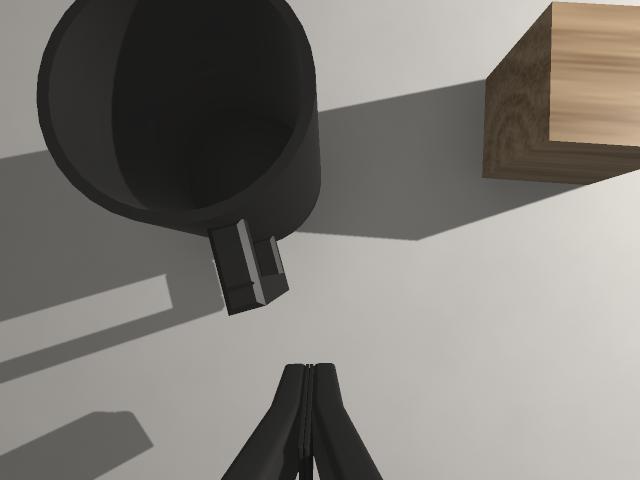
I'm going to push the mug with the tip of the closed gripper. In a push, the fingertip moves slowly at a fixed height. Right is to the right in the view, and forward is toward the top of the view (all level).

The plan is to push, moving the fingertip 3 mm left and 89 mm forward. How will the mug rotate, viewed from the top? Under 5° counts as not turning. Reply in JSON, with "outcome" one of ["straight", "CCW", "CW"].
{"outcome": "CCW"}
